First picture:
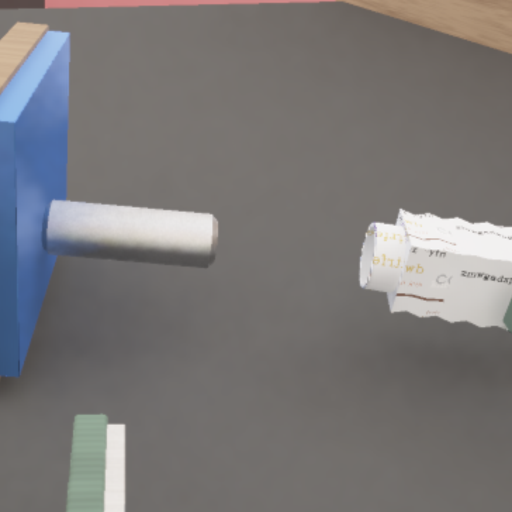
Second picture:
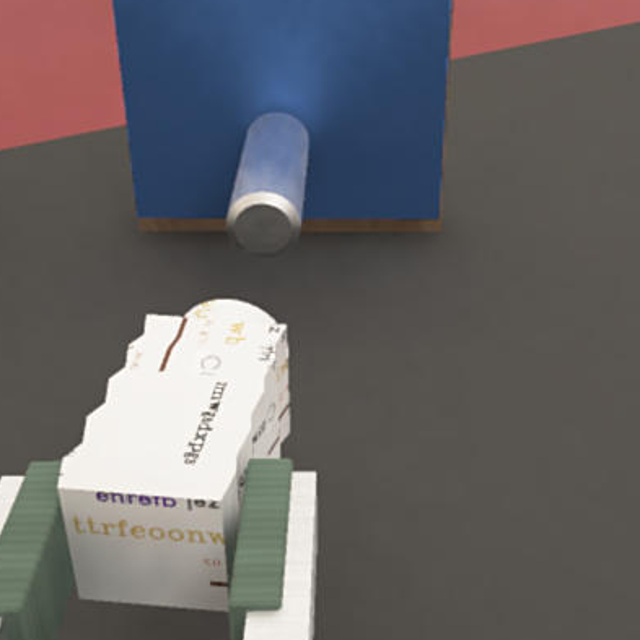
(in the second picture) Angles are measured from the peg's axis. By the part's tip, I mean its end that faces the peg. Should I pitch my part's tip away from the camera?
Yes.
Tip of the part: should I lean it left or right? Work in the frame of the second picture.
Left.
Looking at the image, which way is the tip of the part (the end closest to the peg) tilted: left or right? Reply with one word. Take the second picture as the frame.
right
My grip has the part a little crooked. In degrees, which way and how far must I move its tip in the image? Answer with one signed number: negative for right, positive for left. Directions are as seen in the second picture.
8°
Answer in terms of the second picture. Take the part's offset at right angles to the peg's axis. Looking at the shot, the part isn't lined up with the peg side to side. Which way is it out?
Left
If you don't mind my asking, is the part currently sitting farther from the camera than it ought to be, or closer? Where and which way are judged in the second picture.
closer
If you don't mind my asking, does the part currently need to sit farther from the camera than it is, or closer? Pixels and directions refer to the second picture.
farther
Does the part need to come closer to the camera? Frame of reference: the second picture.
No.
